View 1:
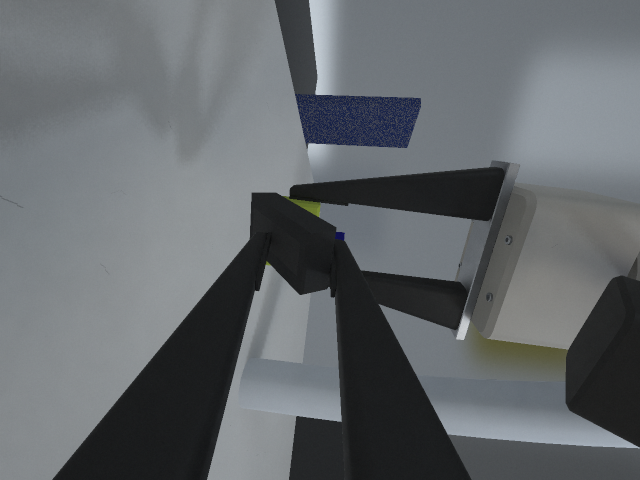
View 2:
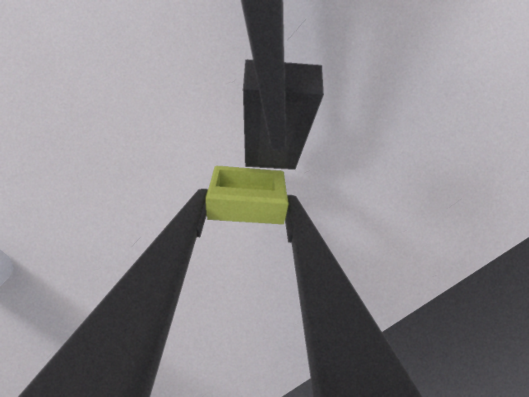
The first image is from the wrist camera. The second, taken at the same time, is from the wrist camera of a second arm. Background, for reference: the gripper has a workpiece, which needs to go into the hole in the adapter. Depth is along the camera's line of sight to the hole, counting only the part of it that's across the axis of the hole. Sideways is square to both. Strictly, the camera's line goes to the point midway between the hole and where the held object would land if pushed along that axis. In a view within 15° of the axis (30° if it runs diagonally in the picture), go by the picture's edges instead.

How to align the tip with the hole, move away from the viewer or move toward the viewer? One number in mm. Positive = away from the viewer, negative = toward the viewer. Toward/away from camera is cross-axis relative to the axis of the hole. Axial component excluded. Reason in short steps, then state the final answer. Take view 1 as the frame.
View 1: tip at (261, 217), hole at (289, 238)
View 2: tip at (270, 158), hole at (246, 179)
Let g be the gap along the axis, d the offset away from view 1's camera, and s the offset to the right in view 1
s ≈ -18.7 mm
In view 1 it looks -8.7 mm out along the axis: 0.34 g + 0.93 d + 0.15 s = -8.7
In view 2 it looks 13.1 mm out along the axis: 0.82 g + 0.15 d - 0.55 s = 13.1
Solving: g = 4.9 mm, d = -8.1 mm
Final answer: 8.1
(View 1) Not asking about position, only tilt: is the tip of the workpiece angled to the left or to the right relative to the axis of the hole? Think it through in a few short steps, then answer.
Tip at (261, 217)
50 mm back along its center line: (307, 253)
If it were straight, that would be at (242, 250)
The difference has a component of 61.7 px to the right
At about 2.45 px/mm, that's 61.7 / 2.45 = 25.2 mm
Its tail end leans asin(25.2 / 50) = 30° that way, so its tip points to the left
Final answer: left
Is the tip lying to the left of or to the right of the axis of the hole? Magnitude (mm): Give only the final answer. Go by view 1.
18.7 mm left
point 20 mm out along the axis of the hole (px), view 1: (286, 251)
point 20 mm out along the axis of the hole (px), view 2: (248, 145)
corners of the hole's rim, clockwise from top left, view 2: (219, 169), (273, 173), (275, 190), (215, 186)
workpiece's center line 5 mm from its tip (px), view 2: (271, 153)
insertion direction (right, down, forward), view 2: [-0.10, 0.78, 0.62]
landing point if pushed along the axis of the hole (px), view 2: (269, 165)
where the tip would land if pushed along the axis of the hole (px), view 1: (263, 214)
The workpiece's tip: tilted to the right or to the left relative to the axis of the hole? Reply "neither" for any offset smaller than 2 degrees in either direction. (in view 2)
neither
